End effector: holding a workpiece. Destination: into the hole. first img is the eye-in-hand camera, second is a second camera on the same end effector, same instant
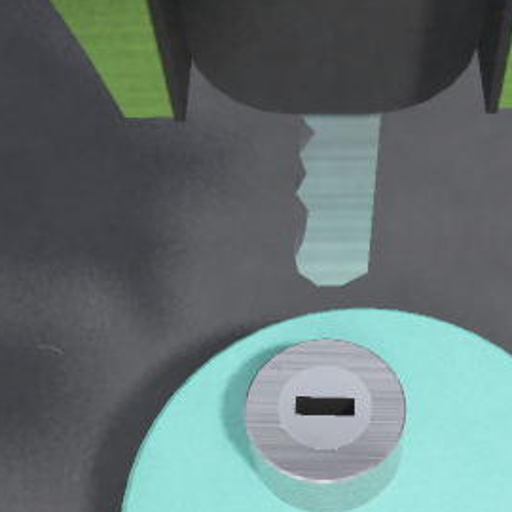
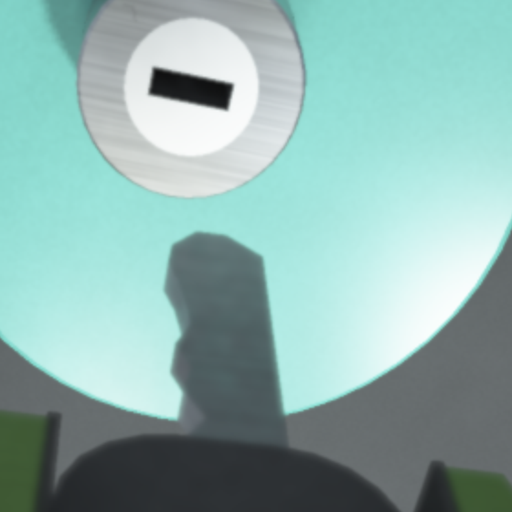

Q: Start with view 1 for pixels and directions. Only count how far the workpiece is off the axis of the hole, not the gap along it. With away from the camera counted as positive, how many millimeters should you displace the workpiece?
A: 1.7 mm

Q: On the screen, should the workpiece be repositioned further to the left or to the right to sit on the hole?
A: It should be repositioned further to the left.

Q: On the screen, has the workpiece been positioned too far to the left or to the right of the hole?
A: It has been positioned too far to the right.

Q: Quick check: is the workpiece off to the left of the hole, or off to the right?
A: It's off to the right.

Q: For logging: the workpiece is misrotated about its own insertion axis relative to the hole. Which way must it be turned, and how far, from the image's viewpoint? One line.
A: clockwise 3 degrees

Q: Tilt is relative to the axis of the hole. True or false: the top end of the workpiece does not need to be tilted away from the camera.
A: False

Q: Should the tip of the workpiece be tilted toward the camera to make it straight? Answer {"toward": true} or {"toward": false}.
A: {"toward": true}

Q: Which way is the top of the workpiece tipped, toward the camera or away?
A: toward
